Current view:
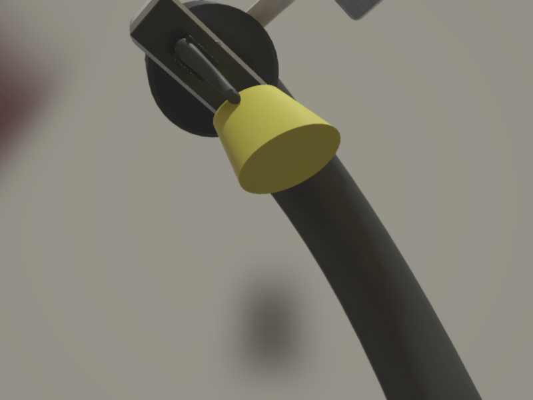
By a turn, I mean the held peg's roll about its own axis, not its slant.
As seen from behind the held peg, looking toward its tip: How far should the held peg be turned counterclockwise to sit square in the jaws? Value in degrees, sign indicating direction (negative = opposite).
-21

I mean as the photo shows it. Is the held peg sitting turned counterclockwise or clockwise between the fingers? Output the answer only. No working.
Clockwise
